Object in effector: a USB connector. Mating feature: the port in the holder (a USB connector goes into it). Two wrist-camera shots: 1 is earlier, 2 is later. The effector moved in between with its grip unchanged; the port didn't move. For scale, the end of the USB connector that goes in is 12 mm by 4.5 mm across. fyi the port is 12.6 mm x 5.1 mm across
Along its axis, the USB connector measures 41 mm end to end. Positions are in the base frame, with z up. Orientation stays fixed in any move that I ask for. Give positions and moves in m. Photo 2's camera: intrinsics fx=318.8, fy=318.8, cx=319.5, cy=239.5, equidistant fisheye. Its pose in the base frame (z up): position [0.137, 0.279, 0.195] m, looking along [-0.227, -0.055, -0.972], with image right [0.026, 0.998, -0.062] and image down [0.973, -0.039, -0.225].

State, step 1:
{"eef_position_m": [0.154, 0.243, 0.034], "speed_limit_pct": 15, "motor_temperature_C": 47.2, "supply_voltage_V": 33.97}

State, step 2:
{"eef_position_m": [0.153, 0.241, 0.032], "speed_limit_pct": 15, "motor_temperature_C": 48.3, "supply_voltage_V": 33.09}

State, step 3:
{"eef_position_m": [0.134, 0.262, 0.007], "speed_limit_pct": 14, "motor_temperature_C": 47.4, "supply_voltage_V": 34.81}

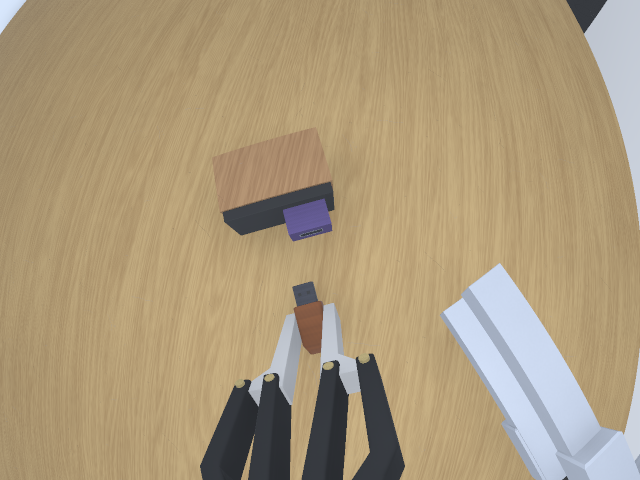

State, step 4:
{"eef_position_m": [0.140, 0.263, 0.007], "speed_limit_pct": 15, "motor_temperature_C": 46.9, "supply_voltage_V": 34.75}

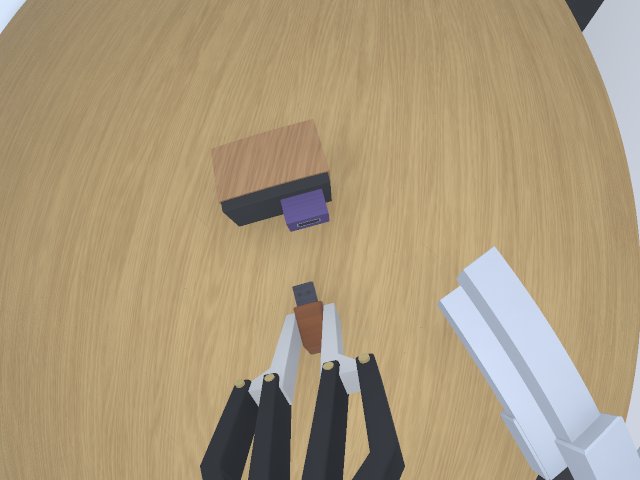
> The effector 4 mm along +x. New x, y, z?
[0.144, 0.263, 0.007]
